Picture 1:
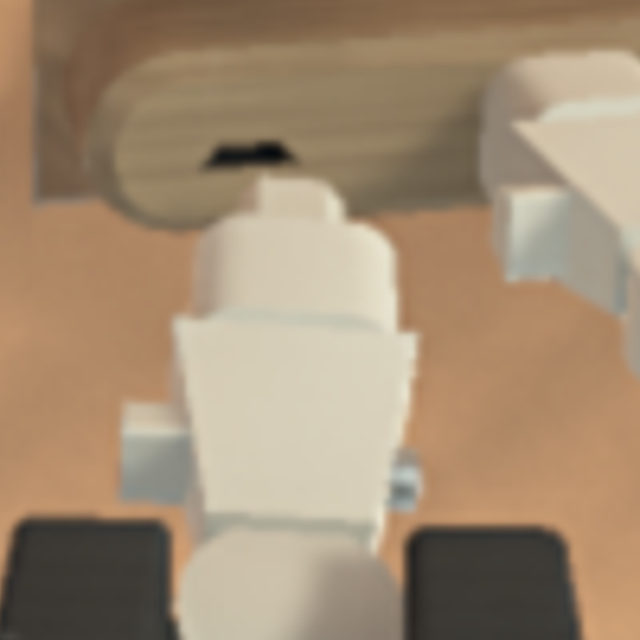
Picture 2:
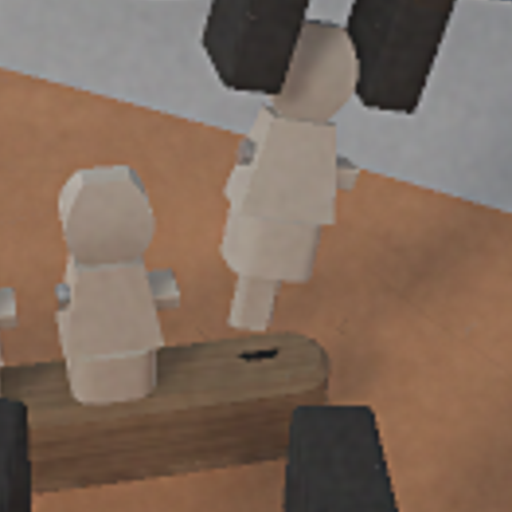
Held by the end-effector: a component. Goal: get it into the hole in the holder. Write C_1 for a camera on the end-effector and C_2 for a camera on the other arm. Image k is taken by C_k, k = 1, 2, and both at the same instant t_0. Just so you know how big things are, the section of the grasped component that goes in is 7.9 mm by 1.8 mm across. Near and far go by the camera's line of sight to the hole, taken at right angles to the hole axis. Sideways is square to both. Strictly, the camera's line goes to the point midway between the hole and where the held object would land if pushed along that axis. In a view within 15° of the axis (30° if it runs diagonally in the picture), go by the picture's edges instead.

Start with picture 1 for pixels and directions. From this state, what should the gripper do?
Tilt the component's back end 18° right and 7° to the near side, pivoting on its tip. Turn it 2° counterclockwise, as seen from its back end. Move the component 2 mm left and 1 mm to the near side. Then push it straight in.
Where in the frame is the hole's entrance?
[249, 155]
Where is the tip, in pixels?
[292, 188]
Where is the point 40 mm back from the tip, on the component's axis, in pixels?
[287, 571]
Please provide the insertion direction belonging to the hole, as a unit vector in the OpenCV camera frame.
[-0.21, -0.40, 0.89]
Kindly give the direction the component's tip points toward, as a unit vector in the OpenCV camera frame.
[0.02, -0.61, 0.79]
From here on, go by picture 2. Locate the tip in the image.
[250, 327]
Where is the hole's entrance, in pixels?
[259, 355]
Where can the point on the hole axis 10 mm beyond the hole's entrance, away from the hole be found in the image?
[263, 312]
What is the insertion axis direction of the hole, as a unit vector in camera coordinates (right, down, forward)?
[0.00, 0.80, 0.60]
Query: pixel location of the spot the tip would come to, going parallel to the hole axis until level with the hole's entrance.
[248, 356]
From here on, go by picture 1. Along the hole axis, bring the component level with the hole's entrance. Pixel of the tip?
[273, 155]
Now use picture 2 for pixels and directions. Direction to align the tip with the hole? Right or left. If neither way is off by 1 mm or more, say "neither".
right
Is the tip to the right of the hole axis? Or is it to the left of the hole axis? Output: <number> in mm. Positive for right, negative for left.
-2
